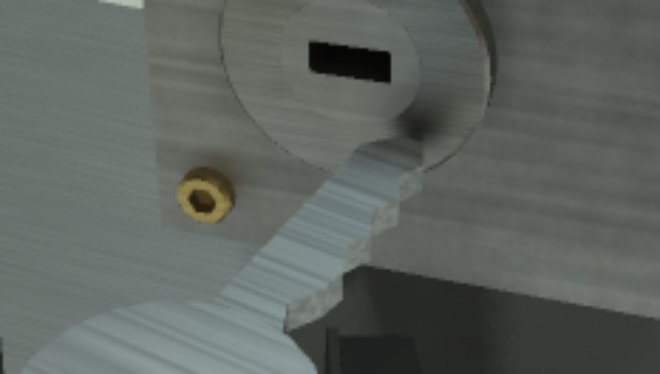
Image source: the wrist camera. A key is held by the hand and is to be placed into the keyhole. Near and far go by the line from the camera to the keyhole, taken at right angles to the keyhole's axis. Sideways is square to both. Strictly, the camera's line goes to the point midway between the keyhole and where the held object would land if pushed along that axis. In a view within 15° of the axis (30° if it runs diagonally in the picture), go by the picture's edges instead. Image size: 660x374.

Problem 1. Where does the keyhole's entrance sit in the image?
(349, 61)

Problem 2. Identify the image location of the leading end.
(411, 151)

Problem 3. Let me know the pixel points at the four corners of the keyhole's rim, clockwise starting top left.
(308, 40), (390, 51), (391, 83), (309, 71)

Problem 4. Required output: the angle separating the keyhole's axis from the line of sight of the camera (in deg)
34.8°

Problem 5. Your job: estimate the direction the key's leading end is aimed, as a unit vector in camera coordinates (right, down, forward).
[0.47, -0.38, 0.80]

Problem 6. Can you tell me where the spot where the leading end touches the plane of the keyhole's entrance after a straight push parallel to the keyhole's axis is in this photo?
(416, 141)

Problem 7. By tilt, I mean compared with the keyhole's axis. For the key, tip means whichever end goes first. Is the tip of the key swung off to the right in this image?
Yes.

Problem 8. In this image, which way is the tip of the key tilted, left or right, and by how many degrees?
Right, 9.7 degrees

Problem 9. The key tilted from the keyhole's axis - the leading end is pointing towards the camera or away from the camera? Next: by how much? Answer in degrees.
Towards, 5.1°

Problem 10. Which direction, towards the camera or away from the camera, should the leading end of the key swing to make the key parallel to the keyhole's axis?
Away

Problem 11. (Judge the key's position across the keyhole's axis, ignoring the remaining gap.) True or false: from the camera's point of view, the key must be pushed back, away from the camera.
False
